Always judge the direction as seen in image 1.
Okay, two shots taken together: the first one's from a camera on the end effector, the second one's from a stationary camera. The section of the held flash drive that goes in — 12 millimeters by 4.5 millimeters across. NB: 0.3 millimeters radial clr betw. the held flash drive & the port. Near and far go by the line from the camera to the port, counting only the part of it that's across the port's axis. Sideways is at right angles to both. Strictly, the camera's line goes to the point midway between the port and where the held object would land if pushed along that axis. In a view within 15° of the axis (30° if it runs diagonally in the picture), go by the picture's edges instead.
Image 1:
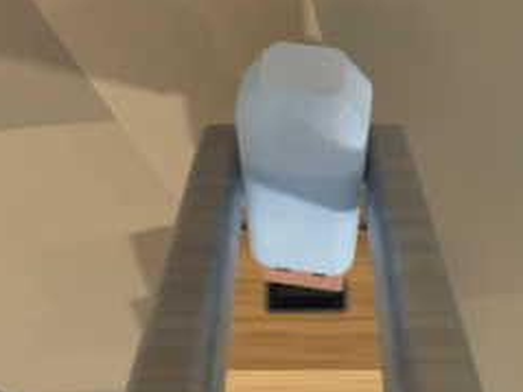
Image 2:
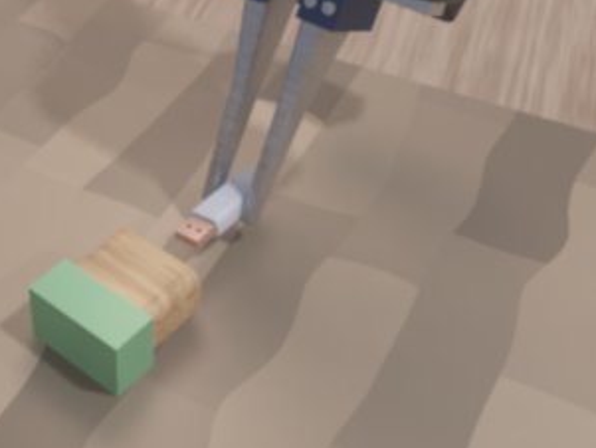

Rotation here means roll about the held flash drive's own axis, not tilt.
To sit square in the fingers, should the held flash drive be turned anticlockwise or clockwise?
Anticlockwise
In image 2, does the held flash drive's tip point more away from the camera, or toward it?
Toward
